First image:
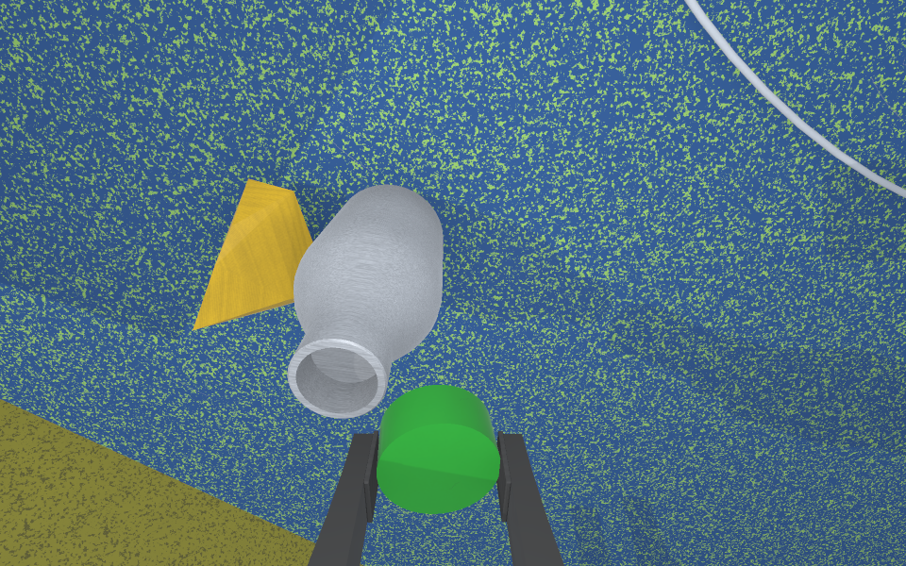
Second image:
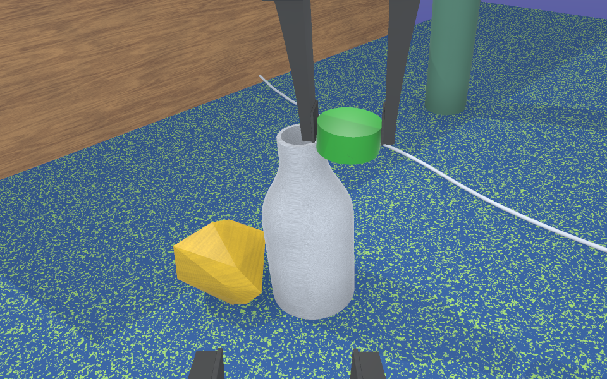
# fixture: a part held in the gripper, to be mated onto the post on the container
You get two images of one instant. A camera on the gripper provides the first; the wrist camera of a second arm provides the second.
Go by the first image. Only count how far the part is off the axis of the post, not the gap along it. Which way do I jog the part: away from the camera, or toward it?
toward
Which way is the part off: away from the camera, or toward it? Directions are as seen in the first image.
away
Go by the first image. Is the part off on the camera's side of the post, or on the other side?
the other side
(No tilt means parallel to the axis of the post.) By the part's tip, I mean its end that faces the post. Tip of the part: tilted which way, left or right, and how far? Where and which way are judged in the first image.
4.5° to the left
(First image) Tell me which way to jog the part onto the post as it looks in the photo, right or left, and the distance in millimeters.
Left, 28.7 millimeters
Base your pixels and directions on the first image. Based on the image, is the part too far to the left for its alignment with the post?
No
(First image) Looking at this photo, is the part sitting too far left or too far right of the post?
It's sitting too far right.
